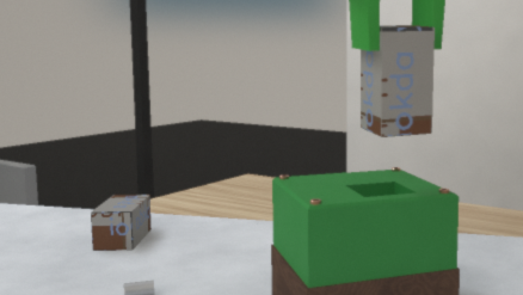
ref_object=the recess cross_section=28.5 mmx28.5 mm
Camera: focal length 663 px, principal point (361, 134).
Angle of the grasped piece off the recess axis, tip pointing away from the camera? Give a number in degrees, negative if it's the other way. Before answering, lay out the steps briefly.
If it were straight, the grasped piece would be seen about 82° from end-on
It's seen about 79° from end-on
Its top leans 82 - 79 = 3° toward the camera, so its tip points away from the camera
So: 3
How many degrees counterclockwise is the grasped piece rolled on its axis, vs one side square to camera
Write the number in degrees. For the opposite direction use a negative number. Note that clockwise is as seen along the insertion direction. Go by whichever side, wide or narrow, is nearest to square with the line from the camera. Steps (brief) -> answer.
Across its tip, its midline runs from (371, 132) to (418, 129)
Square to the camera, that would run from (369, 130) to (421, 131)
So it's rolled about 25° counterclockwise
So: 25
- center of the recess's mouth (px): (380, 189)
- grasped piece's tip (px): (395, 130)
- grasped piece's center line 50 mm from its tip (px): (396, 32)
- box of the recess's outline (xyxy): [345, 181, 417, 197]
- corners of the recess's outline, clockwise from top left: (345, 185), (394, 181), (417, 192), (364, 197)
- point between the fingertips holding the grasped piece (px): (396, 48)
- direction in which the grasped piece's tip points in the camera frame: [0.00, 0.98, 0.19]
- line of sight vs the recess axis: 77 deg
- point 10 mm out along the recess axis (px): (380, 169)
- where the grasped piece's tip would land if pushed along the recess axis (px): (394, 187)
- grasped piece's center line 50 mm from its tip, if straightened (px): (396, 32)
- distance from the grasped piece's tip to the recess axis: 8.3 mm
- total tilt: 3 deg
